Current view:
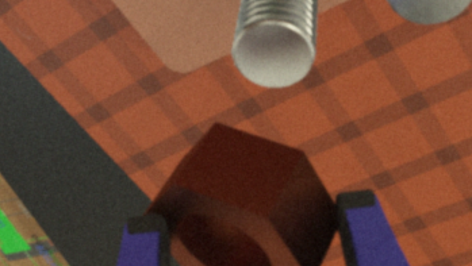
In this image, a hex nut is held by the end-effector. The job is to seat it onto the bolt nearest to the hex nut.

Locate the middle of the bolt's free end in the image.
(273, 57)
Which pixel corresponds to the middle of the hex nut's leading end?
(260, 186)
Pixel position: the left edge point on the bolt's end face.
(234, 52)
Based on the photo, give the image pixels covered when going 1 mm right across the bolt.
4.3
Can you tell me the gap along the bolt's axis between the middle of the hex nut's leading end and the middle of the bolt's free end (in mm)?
33.3
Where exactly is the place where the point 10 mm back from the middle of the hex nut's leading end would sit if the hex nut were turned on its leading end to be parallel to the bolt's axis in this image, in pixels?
(255, 223)
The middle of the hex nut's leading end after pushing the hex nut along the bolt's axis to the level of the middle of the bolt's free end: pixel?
(271, 86)
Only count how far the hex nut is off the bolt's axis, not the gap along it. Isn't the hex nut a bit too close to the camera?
No
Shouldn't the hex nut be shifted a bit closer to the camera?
Yes
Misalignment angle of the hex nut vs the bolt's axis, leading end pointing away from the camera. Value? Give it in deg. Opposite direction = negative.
-7
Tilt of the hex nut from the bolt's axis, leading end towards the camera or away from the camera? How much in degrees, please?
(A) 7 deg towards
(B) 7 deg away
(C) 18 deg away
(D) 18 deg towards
A
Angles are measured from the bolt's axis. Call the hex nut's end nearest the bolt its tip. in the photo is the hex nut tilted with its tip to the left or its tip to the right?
right
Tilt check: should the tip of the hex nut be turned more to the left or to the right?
left
